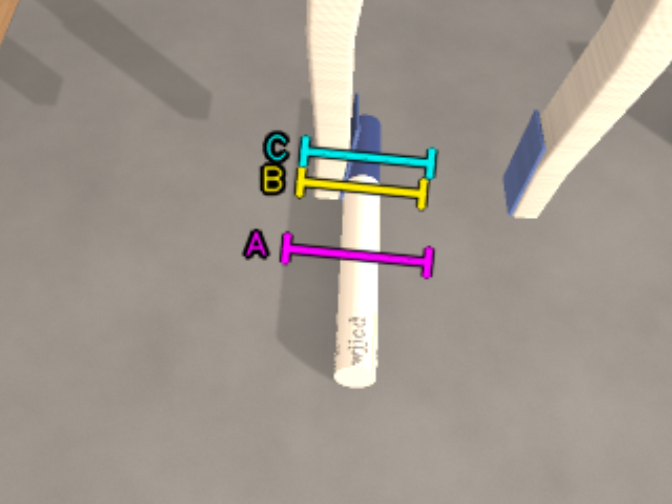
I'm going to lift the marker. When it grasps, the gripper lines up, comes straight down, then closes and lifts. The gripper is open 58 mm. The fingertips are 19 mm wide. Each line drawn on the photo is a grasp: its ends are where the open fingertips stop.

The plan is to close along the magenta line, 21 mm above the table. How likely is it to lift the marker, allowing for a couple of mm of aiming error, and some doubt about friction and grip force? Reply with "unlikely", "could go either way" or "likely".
unlikely
